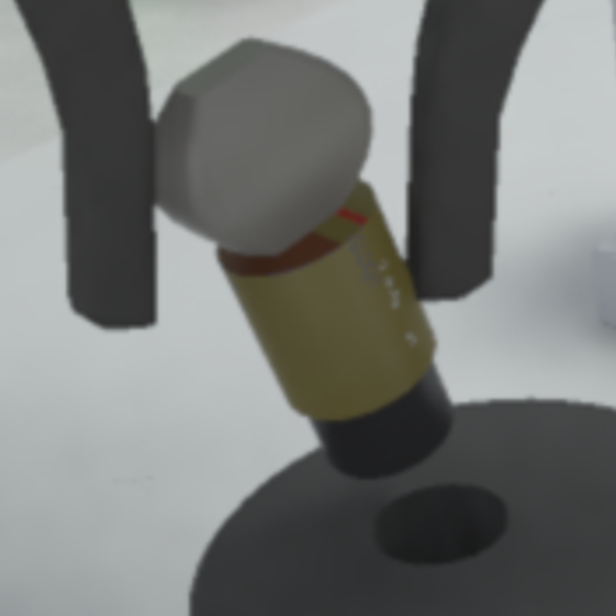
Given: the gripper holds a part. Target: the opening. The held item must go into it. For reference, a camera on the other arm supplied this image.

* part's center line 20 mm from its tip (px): [321, 280]

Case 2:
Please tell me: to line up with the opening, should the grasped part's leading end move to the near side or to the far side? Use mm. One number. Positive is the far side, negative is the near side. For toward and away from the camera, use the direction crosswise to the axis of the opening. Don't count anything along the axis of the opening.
-4.4
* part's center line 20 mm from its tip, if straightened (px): [361, 260]
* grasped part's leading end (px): [391, 434]
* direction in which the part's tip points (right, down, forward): [0.33, 0.80, 0.51]
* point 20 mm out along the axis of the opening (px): [413, 353]
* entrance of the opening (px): [440, 523]
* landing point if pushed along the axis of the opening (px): [403, 505]

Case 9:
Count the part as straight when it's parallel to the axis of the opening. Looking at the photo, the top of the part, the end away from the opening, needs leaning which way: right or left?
right

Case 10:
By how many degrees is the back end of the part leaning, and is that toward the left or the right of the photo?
12°, toward the left.

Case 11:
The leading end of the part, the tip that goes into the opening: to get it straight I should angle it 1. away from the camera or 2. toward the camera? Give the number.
2
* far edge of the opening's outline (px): [433, 485]
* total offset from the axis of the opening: 5.6 mm
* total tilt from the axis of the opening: 13 degrees
